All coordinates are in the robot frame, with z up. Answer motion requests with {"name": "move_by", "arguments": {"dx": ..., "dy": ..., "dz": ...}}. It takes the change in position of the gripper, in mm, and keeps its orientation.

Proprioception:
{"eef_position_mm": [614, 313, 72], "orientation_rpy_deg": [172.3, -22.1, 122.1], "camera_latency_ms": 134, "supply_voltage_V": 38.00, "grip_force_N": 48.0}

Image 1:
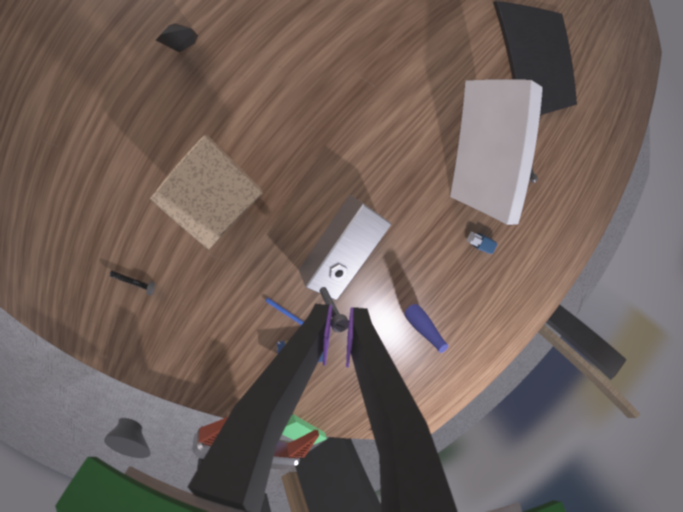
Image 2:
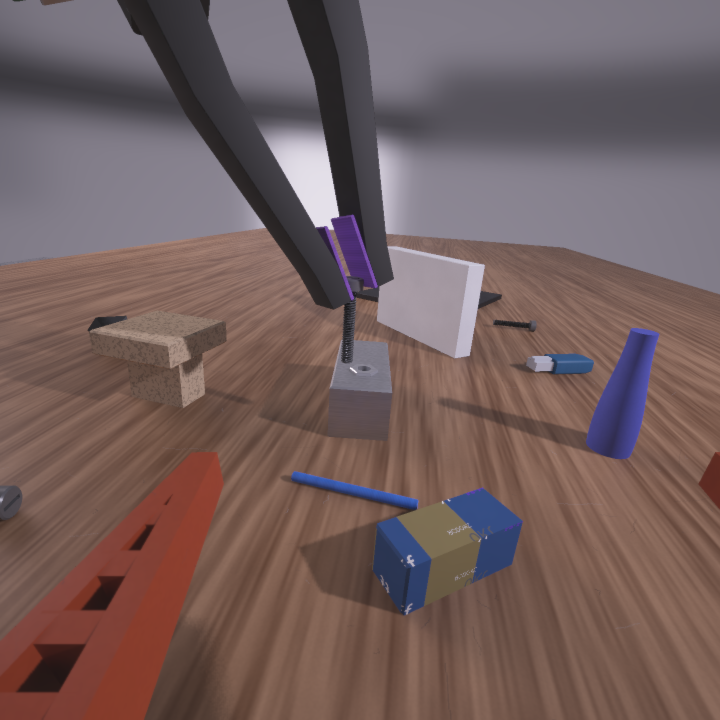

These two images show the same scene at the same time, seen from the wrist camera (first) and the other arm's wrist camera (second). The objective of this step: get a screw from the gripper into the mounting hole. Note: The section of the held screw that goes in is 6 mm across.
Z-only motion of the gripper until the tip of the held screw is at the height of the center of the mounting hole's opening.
{"name": "move_by", "arguments": {"dx": 0, "dy": 0, "dz": -8}}
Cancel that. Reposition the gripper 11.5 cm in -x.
{"name": "move_by", "arguments": {"dx": -115, "dy": 0, "dz": 0}}
